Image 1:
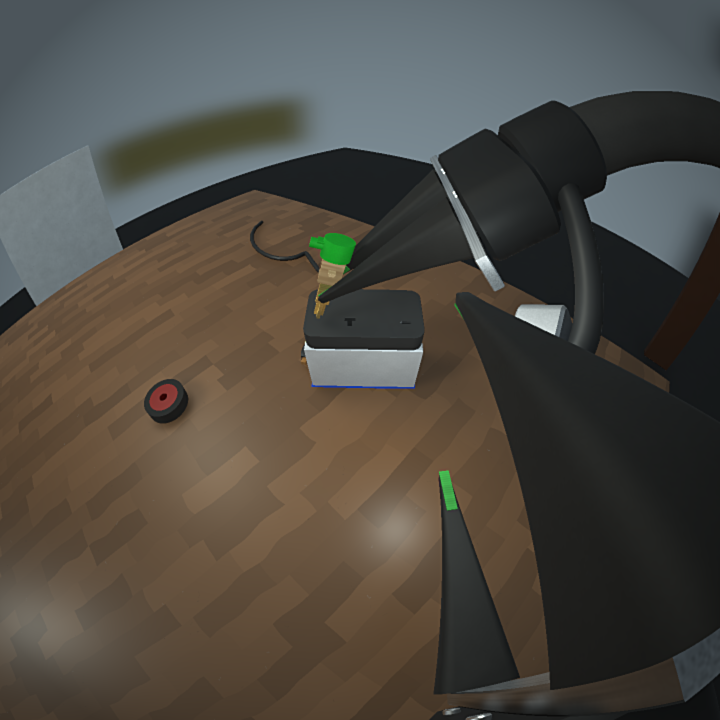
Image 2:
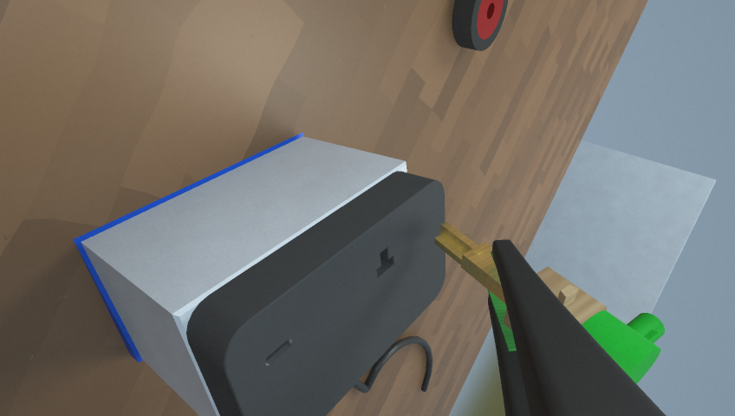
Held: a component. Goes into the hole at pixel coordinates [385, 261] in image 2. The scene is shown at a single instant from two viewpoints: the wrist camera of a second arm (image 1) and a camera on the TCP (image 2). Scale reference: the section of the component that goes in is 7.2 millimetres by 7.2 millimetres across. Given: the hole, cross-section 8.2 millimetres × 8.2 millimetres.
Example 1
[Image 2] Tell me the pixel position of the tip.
(442, 231)

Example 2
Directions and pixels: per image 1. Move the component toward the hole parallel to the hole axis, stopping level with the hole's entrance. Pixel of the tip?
(318, 320)

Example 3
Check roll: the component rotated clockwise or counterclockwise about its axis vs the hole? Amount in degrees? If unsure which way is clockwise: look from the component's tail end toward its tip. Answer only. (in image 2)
Counterclockwise, 1°

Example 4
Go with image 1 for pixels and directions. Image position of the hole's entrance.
(349, 321)

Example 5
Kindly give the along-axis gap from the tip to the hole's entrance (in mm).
6.0 mm

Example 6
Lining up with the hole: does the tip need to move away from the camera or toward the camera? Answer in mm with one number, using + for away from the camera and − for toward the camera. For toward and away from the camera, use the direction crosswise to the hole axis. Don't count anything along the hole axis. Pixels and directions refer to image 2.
-18.4

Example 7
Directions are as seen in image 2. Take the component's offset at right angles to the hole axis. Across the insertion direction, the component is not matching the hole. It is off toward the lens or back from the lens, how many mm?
Back from the lens, 18.4 mm.

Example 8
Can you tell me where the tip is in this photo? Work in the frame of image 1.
(318, 315)

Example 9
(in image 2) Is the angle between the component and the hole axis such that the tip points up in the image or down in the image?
Up

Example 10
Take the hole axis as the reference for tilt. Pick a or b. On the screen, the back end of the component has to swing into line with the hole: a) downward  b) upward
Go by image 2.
b

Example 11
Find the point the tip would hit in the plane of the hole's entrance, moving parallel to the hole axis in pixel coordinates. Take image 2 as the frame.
(427, 226)

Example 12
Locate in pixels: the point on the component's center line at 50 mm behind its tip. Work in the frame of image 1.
(333, 261)

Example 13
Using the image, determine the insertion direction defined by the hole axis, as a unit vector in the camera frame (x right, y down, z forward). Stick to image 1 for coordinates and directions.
[0.01, 0.56, 0.83]

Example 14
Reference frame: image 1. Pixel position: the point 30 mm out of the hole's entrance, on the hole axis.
(348, 293)

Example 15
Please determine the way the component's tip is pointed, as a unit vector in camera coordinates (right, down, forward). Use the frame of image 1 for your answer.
[-0.29, 0.63, 0.72]

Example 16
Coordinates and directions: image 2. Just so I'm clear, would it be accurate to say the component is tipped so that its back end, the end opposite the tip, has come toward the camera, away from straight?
Yes

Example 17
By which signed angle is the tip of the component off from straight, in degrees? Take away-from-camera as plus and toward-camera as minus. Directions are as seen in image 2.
+8°

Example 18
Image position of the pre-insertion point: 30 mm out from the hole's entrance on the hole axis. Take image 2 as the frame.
(471, 297)
